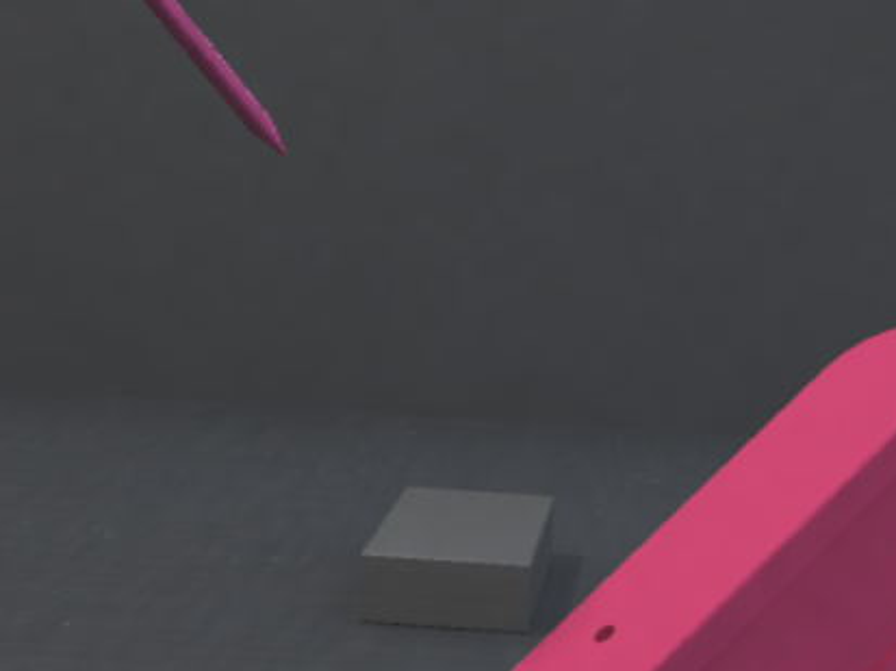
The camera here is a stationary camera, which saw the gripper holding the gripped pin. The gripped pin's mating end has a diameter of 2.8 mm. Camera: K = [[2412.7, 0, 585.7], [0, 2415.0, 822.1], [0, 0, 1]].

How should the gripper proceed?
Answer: Swing the gripped pin's tail end 5.3° right and 5.3° to the near side, pivoting on its tip. Shift the gripped pin 1 mm to the near side. Then guide it straight in.

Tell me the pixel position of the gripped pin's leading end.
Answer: (284, 154)

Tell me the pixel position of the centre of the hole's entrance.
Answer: (604, 633)

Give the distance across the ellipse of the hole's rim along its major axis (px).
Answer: 25 px

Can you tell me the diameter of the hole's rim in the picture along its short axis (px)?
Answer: 13 px

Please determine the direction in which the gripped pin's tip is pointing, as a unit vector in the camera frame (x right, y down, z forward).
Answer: [0.58, 0.65, 0.48]

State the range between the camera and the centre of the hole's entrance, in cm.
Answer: 33.1 cm

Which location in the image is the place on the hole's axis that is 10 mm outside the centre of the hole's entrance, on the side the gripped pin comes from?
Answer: (569, 580)

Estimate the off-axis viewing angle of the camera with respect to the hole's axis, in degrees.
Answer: 58.8°

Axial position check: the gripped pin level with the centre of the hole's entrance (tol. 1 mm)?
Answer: No

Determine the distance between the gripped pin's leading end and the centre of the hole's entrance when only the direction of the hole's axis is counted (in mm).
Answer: 79 mm

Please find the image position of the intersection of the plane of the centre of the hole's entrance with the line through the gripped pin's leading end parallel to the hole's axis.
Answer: (605, 630)

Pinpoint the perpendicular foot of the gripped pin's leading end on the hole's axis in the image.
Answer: (283, 157)
